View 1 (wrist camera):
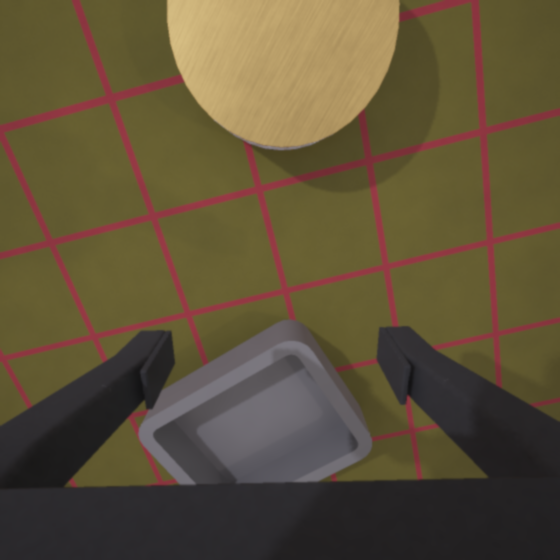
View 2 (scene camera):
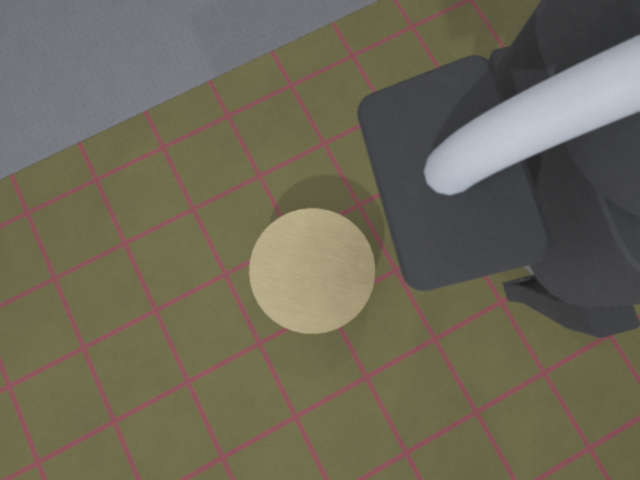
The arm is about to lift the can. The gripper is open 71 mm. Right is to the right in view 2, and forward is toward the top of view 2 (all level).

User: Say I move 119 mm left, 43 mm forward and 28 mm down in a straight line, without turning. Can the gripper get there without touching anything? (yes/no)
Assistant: yes
